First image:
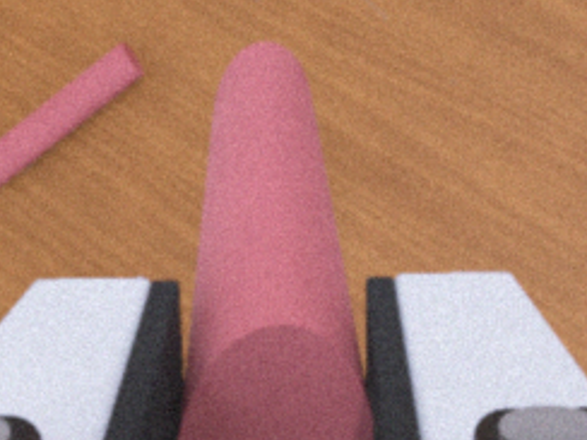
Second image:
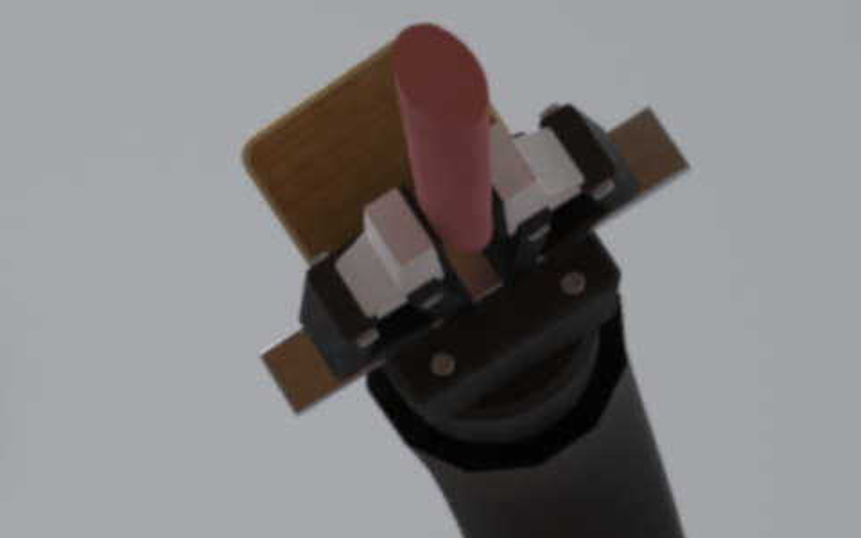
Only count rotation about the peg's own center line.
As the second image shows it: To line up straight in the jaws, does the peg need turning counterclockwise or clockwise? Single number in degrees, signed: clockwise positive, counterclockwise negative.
5
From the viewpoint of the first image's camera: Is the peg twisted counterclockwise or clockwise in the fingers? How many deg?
5° clockwise
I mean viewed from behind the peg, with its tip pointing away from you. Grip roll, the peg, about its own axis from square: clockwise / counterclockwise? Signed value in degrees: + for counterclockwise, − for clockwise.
-5
